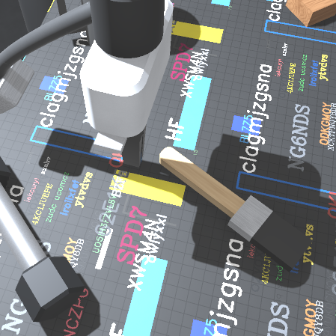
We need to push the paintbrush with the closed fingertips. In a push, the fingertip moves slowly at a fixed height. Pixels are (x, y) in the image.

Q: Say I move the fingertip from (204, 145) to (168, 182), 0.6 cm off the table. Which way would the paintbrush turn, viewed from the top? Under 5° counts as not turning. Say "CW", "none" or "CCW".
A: CCW
